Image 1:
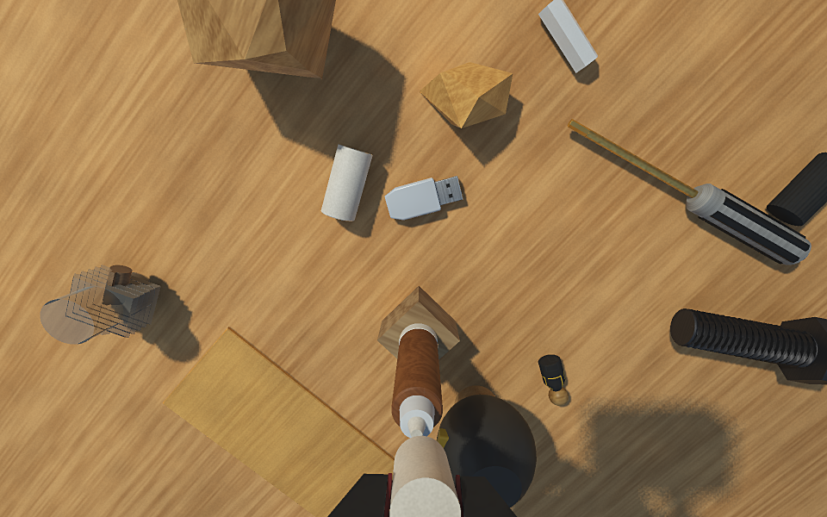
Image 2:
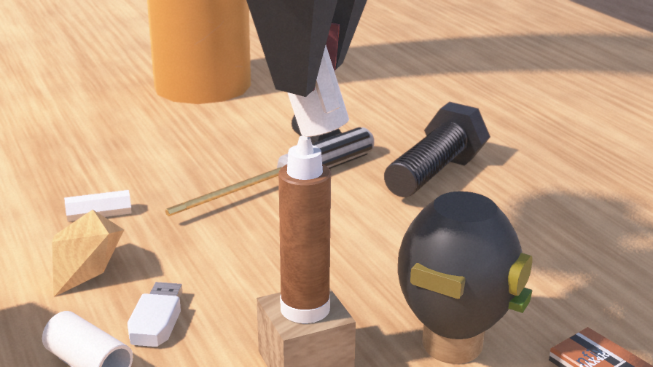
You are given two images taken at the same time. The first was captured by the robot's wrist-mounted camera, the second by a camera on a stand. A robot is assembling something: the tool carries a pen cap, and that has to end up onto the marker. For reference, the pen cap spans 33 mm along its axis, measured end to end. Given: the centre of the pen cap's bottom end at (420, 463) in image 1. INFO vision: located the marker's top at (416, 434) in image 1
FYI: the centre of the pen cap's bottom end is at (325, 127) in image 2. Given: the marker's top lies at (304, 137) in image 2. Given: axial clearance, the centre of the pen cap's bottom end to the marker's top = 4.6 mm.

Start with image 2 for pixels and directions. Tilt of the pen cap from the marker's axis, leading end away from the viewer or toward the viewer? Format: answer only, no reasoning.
toward
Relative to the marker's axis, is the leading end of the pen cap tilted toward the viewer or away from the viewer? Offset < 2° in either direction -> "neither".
toward
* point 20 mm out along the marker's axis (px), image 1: (415, 480)
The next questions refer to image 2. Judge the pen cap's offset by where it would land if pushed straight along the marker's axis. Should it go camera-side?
No.
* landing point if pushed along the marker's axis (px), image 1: (420, 453)
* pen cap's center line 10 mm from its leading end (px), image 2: (316, 99)
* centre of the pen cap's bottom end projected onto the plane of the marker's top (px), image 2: (325, 139)
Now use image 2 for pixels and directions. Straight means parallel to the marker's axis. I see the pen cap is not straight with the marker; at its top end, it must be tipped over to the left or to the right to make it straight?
It must be tipped to the right.
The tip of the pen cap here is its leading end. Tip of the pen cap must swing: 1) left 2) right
1
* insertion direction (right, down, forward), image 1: [0.02, -0.23, 0.97]
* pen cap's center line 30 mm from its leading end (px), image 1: (424, 508)
